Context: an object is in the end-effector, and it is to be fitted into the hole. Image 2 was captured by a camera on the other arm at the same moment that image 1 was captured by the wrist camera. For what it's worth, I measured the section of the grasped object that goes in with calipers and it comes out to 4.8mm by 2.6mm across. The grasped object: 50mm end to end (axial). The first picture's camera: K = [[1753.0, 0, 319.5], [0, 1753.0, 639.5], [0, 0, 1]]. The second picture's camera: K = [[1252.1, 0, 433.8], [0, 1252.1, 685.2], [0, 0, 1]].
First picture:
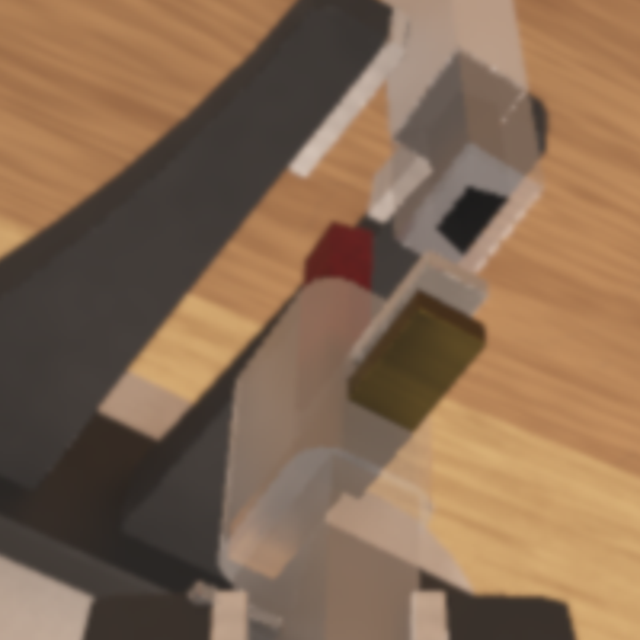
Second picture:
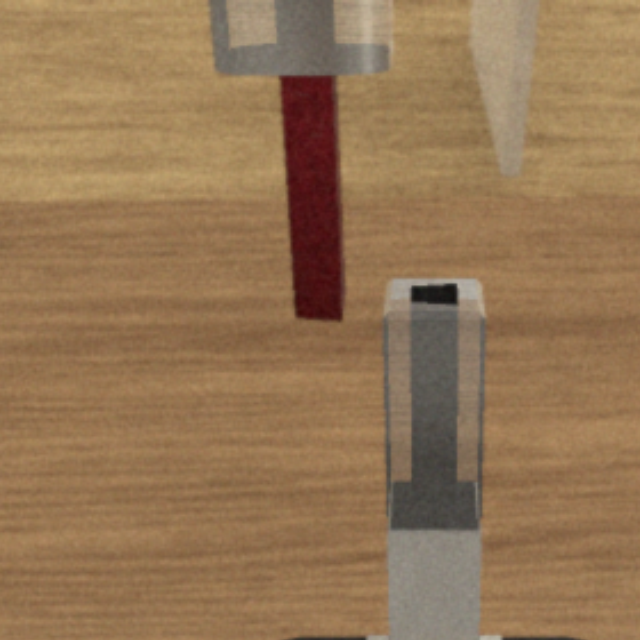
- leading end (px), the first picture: (335, 247)
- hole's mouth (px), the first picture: (469, 217)
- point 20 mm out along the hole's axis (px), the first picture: (490, 408)
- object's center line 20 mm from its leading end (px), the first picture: (327, 450)
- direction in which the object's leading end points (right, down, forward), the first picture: [0.03, -0.72, 0.70]
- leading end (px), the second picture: (320, 309)
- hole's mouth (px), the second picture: (434, 294)
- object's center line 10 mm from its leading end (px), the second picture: (310, 109)
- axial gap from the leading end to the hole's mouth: 0.7 mm
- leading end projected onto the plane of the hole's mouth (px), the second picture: (321, 322)
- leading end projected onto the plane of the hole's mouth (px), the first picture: (335, 241)

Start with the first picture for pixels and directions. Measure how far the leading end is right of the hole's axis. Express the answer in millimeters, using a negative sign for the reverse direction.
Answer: -8.5

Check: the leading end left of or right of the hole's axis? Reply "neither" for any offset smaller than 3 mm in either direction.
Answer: left

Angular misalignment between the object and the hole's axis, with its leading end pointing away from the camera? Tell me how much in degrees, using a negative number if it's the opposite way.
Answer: -1.6

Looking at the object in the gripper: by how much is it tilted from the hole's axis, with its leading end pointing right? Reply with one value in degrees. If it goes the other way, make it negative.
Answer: 1.5

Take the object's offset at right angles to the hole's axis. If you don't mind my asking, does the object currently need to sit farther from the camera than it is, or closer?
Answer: closer
